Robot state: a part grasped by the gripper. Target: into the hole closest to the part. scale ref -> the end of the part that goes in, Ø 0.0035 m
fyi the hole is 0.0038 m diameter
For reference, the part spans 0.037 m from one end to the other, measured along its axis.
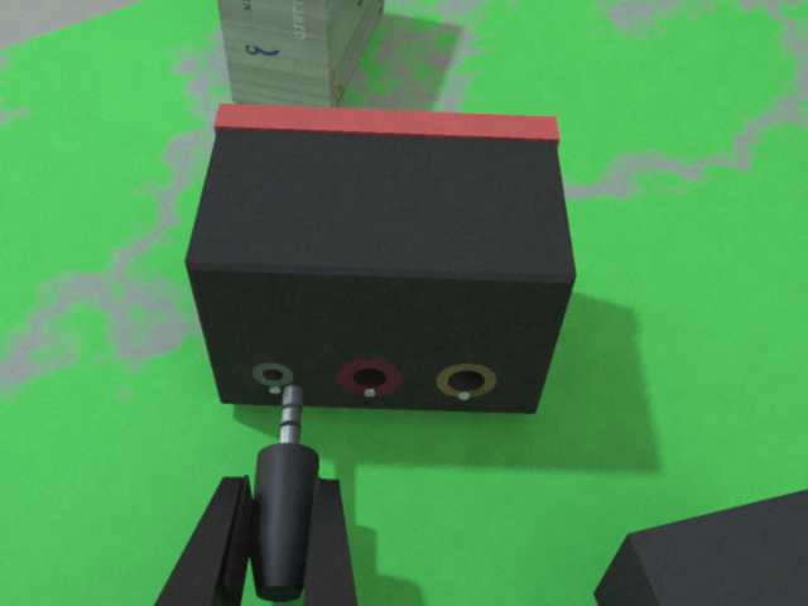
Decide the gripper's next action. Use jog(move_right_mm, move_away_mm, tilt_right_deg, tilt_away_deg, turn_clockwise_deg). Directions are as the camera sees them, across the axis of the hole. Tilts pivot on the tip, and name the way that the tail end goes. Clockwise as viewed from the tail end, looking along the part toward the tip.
jog(-4.0, 3.2, -2, 0, 0)
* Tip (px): (293, 388)
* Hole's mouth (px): (272, 374)
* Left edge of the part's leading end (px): (286, 387)
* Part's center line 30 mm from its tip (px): (281, 550)
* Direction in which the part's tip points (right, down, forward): [-0.03, -0.78, 0.63]
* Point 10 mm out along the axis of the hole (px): (266, 421)
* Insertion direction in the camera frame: [0.02, -0.78, 0.63]
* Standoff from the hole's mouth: 4.5 mm
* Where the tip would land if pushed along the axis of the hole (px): (296, 367)
